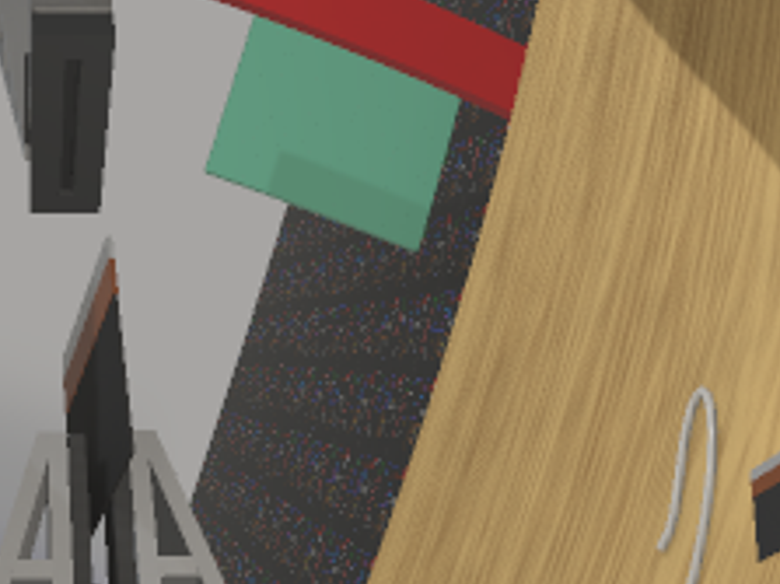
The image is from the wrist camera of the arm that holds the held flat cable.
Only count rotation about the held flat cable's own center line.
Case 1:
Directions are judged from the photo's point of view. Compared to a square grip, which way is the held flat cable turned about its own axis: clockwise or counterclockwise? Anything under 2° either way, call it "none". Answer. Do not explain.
Clockwise

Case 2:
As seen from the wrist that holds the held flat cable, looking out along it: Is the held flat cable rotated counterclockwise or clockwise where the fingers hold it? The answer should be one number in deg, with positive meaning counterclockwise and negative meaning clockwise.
-12
